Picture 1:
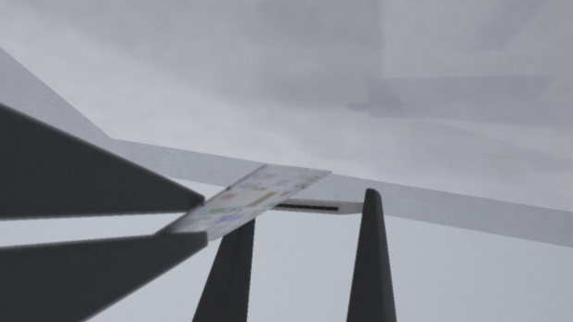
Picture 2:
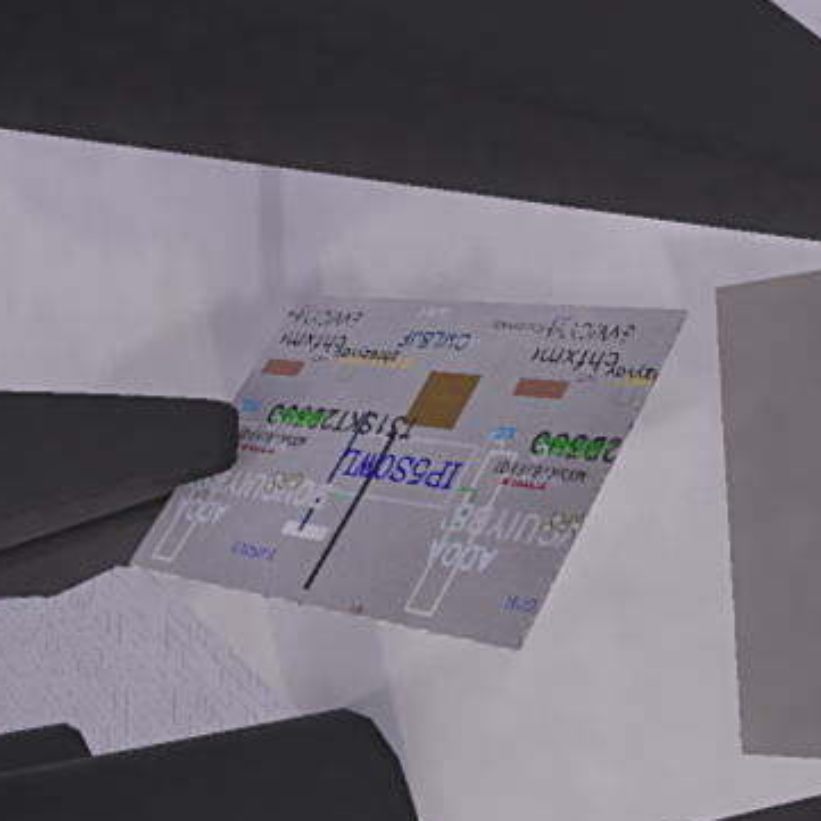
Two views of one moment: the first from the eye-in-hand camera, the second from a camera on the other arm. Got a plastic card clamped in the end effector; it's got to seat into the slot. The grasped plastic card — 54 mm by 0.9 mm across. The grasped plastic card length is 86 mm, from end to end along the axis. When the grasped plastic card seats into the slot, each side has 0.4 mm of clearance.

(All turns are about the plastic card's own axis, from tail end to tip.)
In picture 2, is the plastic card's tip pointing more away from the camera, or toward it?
toward
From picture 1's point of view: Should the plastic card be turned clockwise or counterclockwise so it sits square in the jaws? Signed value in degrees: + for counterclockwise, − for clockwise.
-26
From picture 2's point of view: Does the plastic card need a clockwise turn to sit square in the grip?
no
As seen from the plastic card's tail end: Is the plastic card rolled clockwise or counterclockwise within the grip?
counterclockwise
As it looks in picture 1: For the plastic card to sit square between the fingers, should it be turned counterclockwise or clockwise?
clockwise
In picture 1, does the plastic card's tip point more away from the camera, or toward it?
away
